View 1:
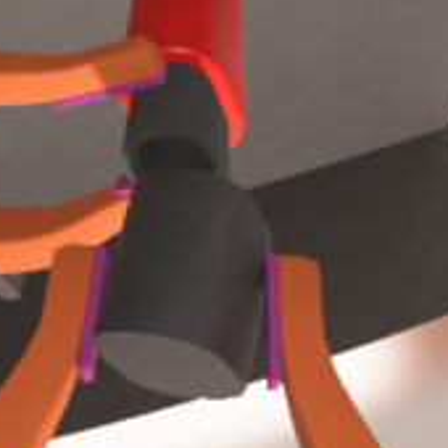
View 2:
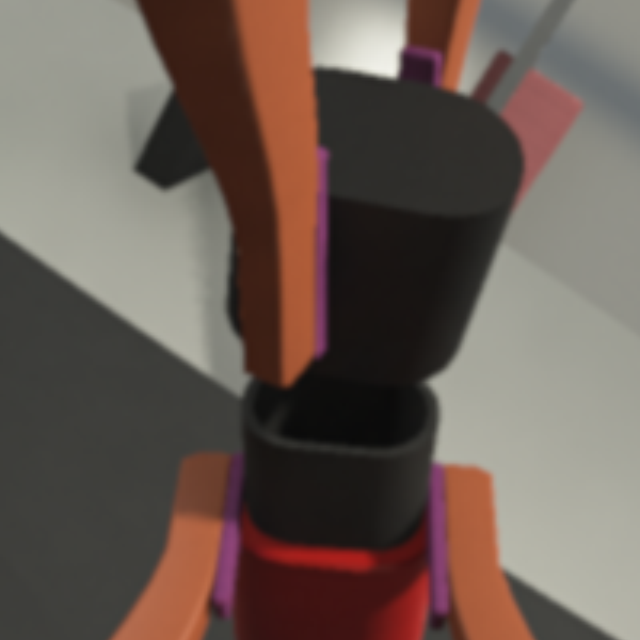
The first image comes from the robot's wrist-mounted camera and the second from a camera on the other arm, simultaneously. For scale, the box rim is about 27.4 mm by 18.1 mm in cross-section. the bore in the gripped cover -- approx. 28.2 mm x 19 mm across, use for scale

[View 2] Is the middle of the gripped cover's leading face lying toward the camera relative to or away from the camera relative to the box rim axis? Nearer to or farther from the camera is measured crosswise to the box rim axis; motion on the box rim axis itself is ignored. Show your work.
View 2: leading end at (345, 310), box rim at (340, 405)
View 1: leading end at (203, 215), box rim at (176, 179)
Let g be the gap along the axis, d the offset away from view 2's camera, and s the offset to the right in view 2
s ≈ -0.1 mm
In view 2 it looks 12.7 mm out along the axis: 0.73 g + 0.68 d = 12.7
In view 1 it looks 6.5 mm out along the axis: 0.73 g - 0.3 d + 0.61 s = 6.5
Solving: g = 11.6 mm, d = 6.3 mm
So: away
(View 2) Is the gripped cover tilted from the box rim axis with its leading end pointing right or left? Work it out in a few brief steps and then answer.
Leading end at (345, 310)
30 mm back along its center line: (383, 139)
If it were straight, that would be at (356, 107)
The difference has a component of 28.6 px right
At about 8.73 px/mm, that's 28.6 / 8.73 = 3.3 mm
Its tail end leans asin(3.3 / 30) = 6° that way, so its leading end points left
So: left
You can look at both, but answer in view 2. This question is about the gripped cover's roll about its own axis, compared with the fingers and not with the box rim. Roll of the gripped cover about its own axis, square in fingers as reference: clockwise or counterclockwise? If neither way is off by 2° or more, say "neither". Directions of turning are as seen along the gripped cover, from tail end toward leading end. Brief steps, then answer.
Across its leading end, its midline runs from (227, 289) to (461, 332)
Square in the fingers, that would run from (244, 258) to (451, 365)
So it's rolled about 22° counterclockwise
So: counterclockwise
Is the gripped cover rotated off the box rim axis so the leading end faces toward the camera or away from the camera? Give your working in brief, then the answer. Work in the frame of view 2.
If it were straight, the gripped cover would be seen about 53° from end-on
It's seen about 41° from end-on
Its tail end leans 53 - 41 = 12° toward the camera, so its leading end points away from the camera
So: away
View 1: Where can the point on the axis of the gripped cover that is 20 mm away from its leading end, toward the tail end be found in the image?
(182, 313)
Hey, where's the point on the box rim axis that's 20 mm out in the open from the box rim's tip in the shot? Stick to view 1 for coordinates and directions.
(171, 259)
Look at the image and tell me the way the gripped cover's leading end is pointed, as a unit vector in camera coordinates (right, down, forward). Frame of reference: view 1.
[0.19, -0.79, 0.59]
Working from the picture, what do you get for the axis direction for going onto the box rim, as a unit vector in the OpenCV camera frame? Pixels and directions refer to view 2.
[-0.03, 0.80, 0.60]
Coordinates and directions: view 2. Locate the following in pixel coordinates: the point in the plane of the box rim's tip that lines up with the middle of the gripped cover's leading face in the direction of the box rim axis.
(341, 375)
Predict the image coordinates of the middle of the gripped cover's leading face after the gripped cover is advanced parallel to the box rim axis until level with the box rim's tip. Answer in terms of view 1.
(205, 171)
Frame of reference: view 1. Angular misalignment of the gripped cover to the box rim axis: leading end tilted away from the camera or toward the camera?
toward
